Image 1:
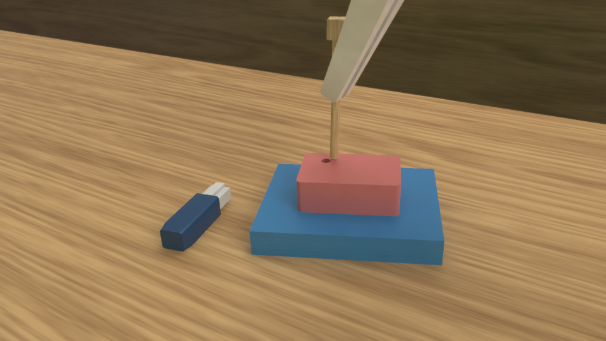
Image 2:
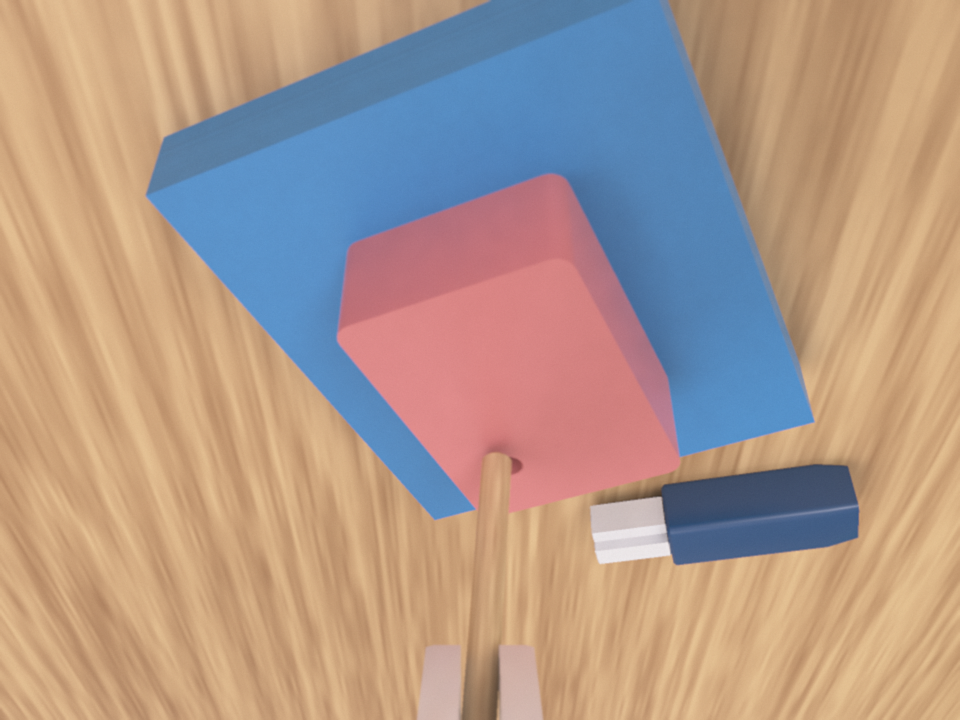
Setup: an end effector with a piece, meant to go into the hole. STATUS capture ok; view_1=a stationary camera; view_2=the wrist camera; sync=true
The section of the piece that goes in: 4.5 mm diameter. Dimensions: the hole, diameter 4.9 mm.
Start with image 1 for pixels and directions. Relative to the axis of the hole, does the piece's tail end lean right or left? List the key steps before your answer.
Leading end at (334, 158)
50 mm back along its center line: (336, 61)
If it were straight, that would be at (333, 62)
The difference has a component of 3.7 px right
At about 2.11 px/mm, that's 3.7 / 2.11 = 1.8 mm
Its tail end leans asin(1.8 / 50) = 2° that way, so its leading end points left
So: Right
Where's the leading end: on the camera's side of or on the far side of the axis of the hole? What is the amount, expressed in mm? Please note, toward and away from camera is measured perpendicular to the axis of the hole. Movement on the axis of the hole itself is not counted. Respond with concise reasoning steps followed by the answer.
Image 1: leading end at (334, 158), hole at (325, 160)
Image 2: leading end at (497, 458), hole at (506, 467)
Let g be the gap along the axis, d the offset away from image 1's camera, and s the offset to the right in image 1
s ≈ 4.3 mm
In image 1 it looks 0.8 mm out along the axis: 0.9 g + 0.43 d = 0.8
In image 2 it looks -1.4 mm across the axis (right is positive): -0.87 d - 0.49 s = -1.4
Solving: g = 1.3 mm, d = -0.8 mm
So: Camera's side, 0.8 mm
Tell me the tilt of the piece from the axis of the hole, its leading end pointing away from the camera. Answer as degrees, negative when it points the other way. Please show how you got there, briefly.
Leading end at (334, 158)
50 mm back along its center line: (336, 61)
If it were straight, that would be at (333, 62)
The difference has a component of 1.6 px away from the camera
At about 0.57 px/mm, that's 1.6 / 0.57 = 2.8 mm
Its tail end leans asin(2.8 / 50) = 3° that way, so its leading end points towards the camera
So: -3
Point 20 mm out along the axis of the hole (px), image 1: (325, 124)
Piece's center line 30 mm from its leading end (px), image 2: (484, 641)
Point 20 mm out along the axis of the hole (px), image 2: (508, 582)
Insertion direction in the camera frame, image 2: [0.00, -0.75, 0.66]
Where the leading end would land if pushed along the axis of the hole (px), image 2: (496, 451)
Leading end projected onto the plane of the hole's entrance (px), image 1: (334, 161)
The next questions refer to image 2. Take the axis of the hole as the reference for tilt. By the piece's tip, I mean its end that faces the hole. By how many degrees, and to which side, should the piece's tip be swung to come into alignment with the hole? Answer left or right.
4 degrees, left
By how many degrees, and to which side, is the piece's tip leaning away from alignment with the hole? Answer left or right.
4 degrees, right
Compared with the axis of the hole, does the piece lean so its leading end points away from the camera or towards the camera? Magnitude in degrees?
0 deg
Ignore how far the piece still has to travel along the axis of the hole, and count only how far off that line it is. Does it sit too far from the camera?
No.
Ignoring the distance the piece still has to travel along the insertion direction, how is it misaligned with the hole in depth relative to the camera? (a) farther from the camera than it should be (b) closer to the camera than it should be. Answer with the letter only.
b
